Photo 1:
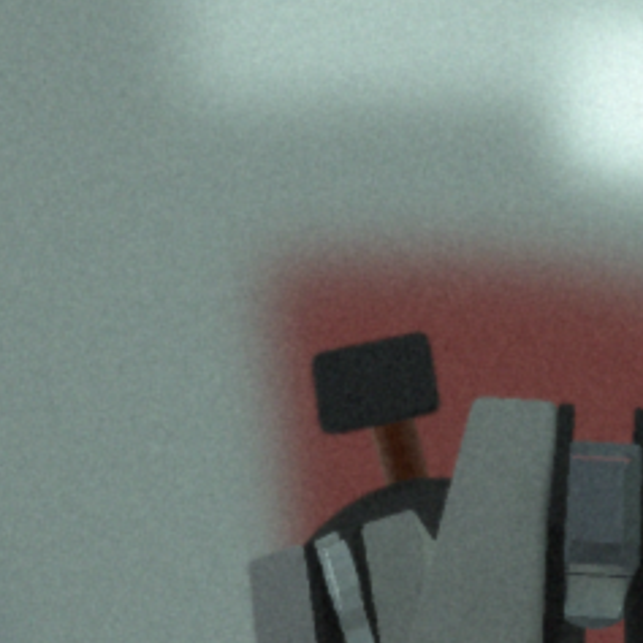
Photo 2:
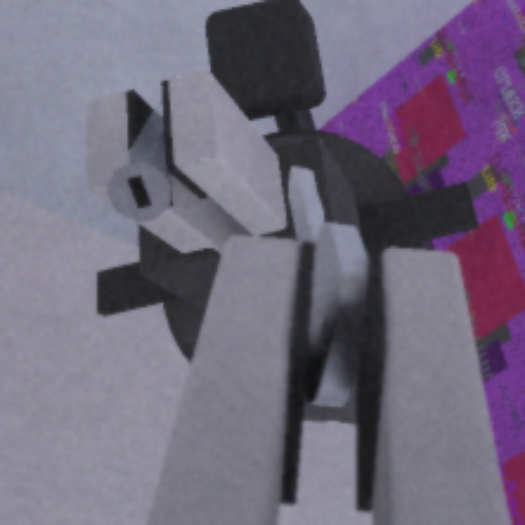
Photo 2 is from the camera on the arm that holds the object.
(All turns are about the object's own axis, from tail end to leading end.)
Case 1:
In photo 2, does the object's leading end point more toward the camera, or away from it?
away

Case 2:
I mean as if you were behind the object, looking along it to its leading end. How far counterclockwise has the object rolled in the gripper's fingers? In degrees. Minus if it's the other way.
-9
